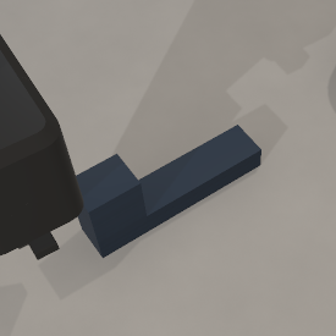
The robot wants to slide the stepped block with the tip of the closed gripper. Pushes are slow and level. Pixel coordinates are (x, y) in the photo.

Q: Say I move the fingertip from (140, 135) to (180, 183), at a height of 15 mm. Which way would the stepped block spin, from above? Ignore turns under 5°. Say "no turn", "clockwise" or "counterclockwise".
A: clockwise
